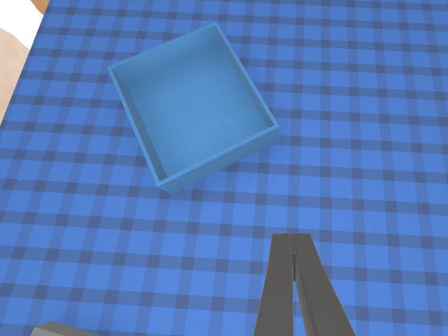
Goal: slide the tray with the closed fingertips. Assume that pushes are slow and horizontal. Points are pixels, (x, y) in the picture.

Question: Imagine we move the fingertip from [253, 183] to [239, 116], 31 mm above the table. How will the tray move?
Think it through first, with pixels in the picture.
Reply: In the picture, it goes mostly up.
The center of mass is at [196, 107]. Projected to the push's height, it's at [192, 99].
The push's line passes right of the center of mass.
Pushing up, right of the center of mass, turns it counterclockwise.
Answer: It slides, and turns counterclockwise by about 15° (seen from above).
